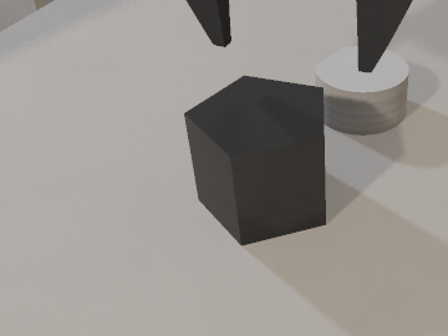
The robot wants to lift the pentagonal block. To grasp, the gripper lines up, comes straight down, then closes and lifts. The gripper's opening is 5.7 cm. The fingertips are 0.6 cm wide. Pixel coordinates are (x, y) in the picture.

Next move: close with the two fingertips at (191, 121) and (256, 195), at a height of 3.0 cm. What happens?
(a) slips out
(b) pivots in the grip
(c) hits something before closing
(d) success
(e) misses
d
